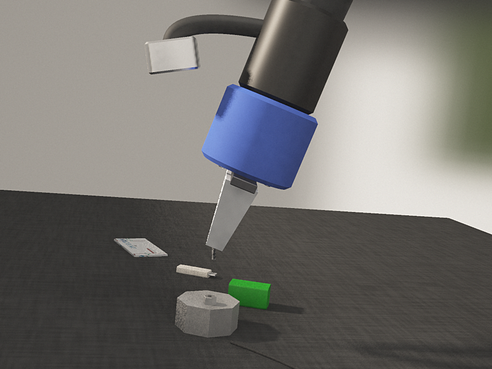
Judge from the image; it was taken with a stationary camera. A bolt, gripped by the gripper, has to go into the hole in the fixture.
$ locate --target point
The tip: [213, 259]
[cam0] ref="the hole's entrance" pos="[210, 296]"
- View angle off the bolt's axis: 76 deg
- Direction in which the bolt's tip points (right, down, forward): [-0.01, 0.99, 0.13]
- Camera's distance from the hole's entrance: 51.3 cm
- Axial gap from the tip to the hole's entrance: 29 mm
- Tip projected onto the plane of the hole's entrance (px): [210, 295]
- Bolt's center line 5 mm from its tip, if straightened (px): [214, 252]
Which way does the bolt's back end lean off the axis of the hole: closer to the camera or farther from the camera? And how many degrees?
Unclear from this view: probably between 20 deg closer and 41 deg farther. I'd look again from closer, or from another side.
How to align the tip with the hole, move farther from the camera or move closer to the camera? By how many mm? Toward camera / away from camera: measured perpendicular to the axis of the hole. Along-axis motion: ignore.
Unclear from this view: probably between 4 mm closer and 8 mm farther. A closer look or another angle would help.
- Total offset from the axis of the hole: 2 mm
